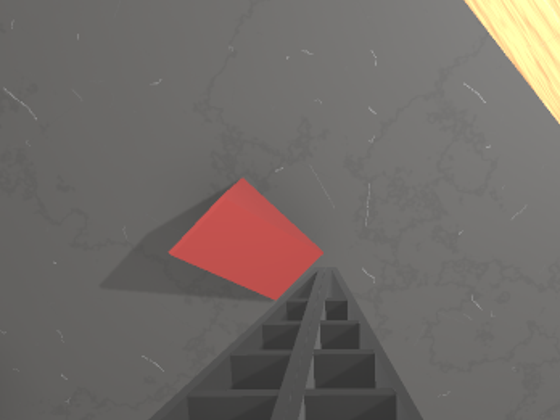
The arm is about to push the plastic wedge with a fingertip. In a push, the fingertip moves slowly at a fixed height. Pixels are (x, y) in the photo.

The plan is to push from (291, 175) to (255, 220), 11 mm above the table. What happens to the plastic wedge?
It slides along with almost no turn.
